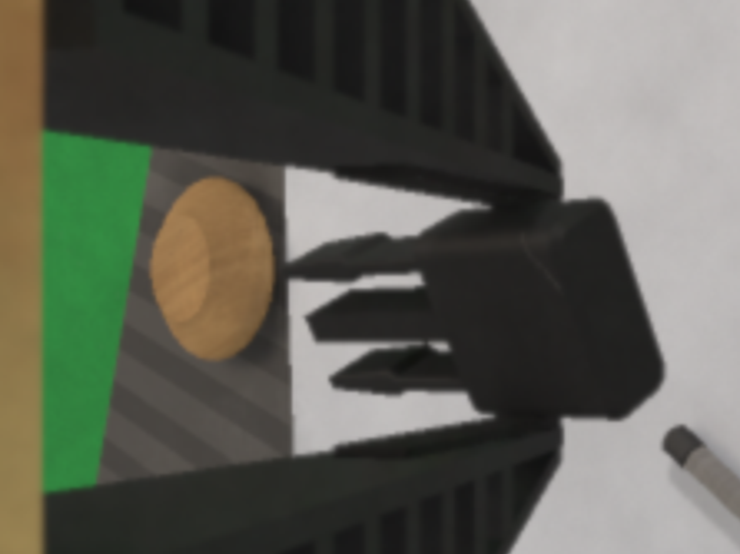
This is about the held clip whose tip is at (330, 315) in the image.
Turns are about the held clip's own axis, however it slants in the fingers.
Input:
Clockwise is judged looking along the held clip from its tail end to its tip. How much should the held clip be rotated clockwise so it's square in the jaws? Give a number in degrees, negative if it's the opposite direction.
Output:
26
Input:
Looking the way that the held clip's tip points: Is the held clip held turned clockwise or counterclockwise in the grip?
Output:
counterclockwise
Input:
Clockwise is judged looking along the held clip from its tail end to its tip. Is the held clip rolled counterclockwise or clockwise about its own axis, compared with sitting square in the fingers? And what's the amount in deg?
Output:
counterclockwise, 26°
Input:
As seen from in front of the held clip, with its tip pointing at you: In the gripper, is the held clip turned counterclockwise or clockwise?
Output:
clockwise
